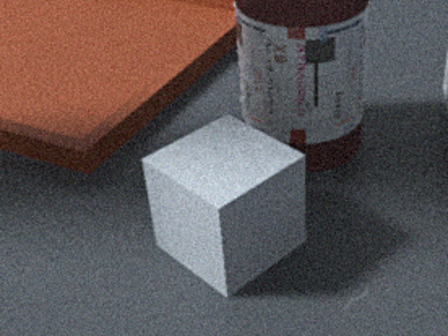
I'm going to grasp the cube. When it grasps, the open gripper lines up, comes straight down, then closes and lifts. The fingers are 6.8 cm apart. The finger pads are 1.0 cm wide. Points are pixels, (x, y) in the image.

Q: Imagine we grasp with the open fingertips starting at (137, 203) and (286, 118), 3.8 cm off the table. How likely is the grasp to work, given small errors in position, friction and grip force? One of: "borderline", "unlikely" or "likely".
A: borderline
